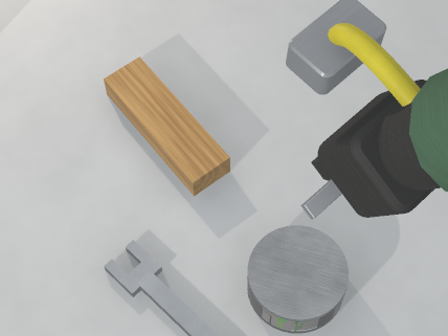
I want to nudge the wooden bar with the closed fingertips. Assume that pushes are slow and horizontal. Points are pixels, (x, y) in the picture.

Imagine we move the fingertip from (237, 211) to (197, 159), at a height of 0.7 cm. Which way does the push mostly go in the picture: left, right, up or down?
up

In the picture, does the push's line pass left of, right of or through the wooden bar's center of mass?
Through it

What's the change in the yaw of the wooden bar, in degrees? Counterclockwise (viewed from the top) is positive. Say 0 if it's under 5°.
0
